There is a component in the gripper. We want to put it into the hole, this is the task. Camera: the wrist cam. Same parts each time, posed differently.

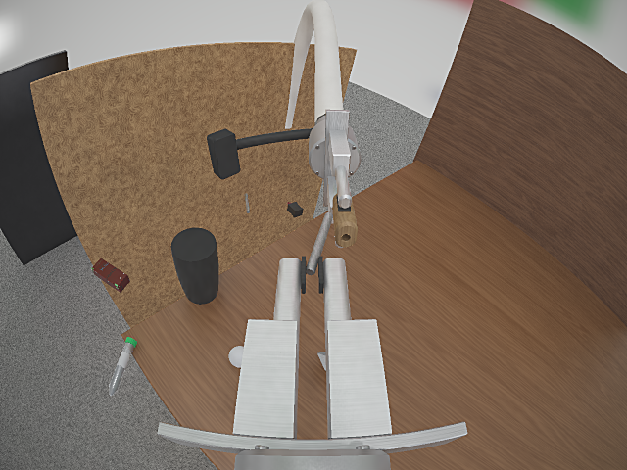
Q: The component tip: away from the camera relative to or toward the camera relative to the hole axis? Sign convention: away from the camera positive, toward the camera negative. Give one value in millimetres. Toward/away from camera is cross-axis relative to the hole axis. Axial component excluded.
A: -25.9
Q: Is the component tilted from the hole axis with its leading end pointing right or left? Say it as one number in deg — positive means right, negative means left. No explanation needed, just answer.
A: 13.8
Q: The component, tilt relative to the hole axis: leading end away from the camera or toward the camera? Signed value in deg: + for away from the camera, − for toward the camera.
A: 2.1
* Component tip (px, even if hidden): [329, 215]
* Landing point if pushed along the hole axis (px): [329, 212]

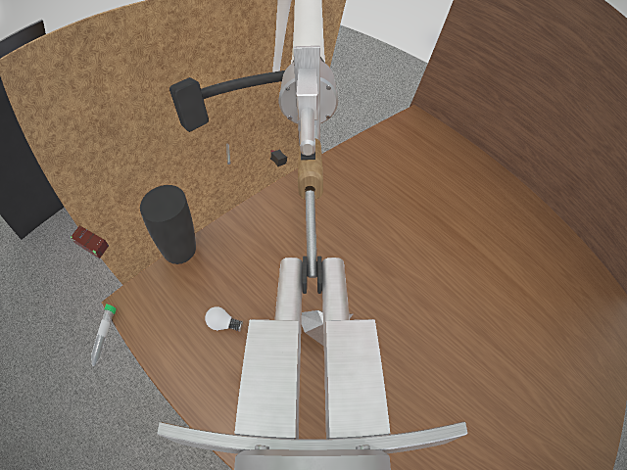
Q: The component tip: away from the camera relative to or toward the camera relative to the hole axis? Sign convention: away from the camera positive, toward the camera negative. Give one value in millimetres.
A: -2.9
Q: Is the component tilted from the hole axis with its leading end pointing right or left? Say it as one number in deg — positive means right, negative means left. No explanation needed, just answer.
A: -1.1
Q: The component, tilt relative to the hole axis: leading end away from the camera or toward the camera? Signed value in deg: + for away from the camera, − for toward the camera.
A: -20.0
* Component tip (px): [309, 192]
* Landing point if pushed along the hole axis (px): [309, 186]

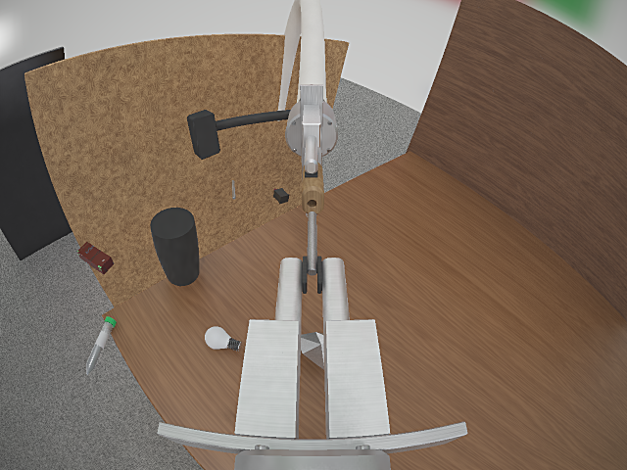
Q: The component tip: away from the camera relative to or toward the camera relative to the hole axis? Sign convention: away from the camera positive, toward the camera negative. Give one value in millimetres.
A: 0.0
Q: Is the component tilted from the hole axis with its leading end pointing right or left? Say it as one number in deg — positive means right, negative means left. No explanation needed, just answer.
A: 0.0
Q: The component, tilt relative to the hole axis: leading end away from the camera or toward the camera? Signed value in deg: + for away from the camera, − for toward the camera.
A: 0.0
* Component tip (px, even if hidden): [312, 214]
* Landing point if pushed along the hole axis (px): [312, 203]

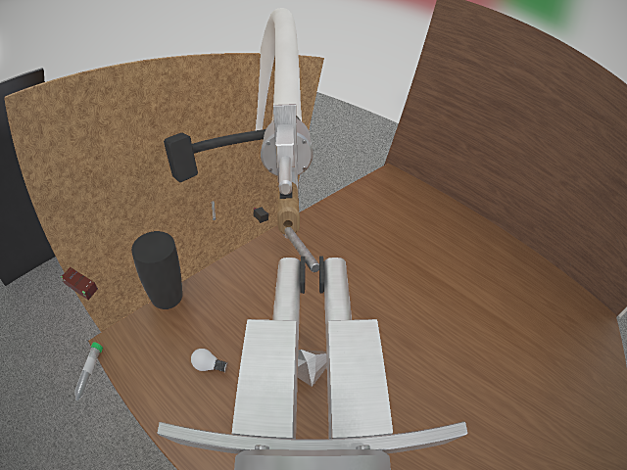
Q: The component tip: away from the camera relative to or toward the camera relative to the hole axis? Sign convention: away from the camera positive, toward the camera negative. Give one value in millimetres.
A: -1.4
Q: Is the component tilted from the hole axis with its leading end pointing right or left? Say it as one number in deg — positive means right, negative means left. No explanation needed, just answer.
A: -15.9
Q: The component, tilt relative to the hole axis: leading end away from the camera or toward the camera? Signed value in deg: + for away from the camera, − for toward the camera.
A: 12.8
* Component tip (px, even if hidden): [288, 230]
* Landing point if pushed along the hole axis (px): [288, 222]
